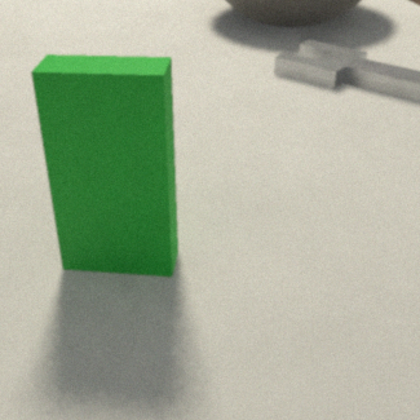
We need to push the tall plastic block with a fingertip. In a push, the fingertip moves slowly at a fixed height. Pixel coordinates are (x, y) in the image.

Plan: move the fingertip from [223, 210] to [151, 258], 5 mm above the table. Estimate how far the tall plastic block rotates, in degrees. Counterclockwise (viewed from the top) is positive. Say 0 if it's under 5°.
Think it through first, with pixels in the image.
In the image, it goes mostly left.
The center of mass is at [112, 171]. Projected to the push's height, it's at [120, 250].
The push's line passes below the center of mass.
Pushing left, below the center of mass, turns it clockwise.
Answer: -27
